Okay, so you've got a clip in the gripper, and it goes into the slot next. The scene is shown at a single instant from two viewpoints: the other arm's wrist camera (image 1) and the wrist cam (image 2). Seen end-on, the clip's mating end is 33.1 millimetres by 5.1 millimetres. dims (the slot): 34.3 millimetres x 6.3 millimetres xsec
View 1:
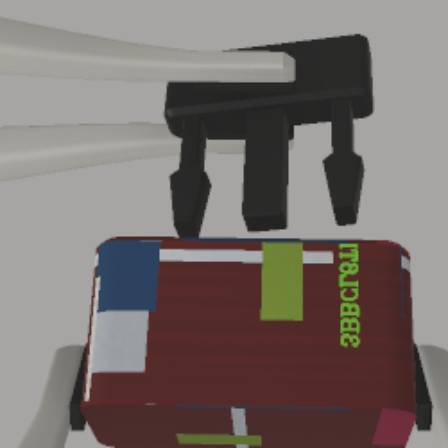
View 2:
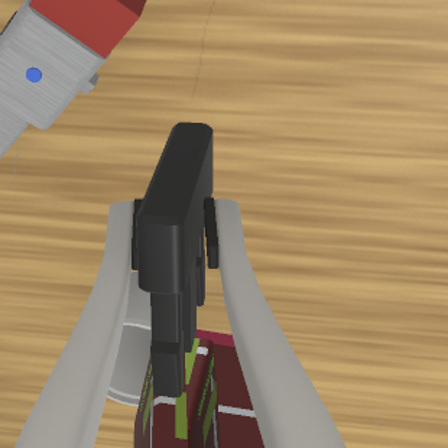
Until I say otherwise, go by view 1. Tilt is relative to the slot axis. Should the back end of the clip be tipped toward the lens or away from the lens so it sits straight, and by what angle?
Toward the lens, 12°
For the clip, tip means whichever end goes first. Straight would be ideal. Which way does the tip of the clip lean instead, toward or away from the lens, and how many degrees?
Toward the lens, 12°
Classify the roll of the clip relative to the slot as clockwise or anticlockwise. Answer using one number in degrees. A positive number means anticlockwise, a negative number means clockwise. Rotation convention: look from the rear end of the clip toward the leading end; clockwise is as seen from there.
-11
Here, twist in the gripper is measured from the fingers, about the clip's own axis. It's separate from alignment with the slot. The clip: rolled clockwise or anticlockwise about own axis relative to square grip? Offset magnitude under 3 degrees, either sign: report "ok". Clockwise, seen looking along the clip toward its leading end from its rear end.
clockwise
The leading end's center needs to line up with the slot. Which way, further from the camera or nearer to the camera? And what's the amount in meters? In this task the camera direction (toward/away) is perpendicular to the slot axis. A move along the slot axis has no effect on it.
nearer, 0.0066 m
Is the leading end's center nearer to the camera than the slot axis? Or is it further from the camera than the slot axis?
further
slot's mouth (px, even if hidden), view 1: (266, 276)
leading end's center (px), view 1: (264, 223)
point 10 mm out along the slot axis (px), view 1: (267, 217)
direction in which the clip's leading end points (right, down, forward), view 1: [-0.03, 0.75, -0.65]
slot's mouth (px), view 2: (201, 393)
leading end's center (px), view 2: (180, 342)
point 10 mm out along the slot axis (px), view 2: (212, 352)
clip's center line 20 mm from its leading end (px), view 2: (179, 252)
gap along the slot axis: 0.0118 m
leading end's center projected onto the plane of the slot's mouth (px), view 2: (168, 390)
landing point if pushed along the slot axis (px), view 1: (263, 291)
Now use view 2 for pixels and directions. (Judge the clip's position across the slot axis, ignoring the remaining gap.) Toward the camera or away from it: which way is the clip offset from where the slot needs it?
Toward
